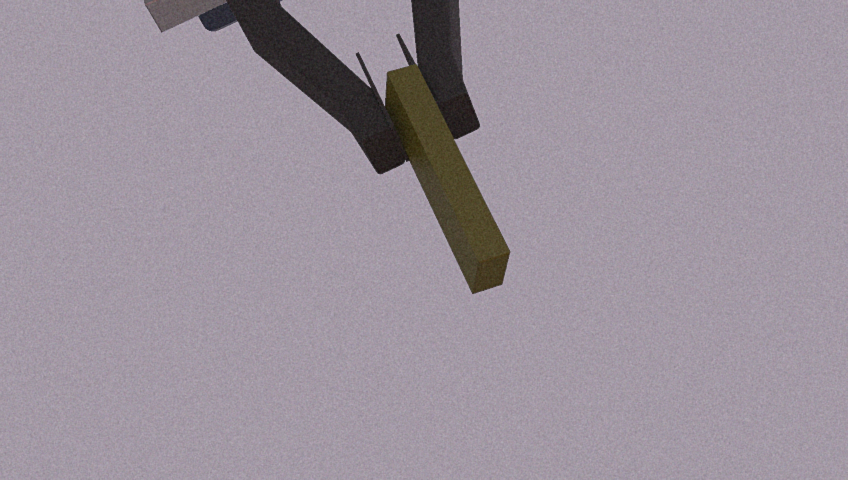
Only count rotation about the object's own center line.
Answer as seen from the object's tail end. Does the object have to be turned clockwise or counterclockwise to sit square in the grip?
clockwise

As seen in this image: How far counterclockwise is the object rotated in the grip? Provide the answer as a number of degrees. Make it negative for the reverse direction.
-17

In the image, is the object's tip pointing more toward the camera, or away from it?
toward

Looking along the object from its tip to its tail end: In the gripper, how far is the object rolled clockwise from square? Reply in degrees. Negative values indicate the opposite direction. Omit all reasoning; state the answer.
17

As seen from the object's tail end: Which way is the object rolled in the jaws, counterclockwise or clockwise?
counterclockwise
